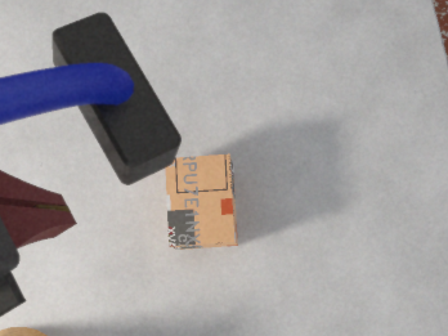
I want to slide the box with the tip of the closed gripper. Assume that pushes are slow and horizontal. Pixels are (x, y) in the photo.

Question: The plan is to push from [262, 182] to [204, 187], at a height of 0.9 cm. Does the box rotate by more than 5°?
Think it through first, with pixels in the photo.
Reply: In the photo, it goes mostly left.
The center of mass is at [202, 203].
The push's line passes above the center of mass.
Pushing left, above the center of mass, turns it counterclockwise.
Answer: Yes.
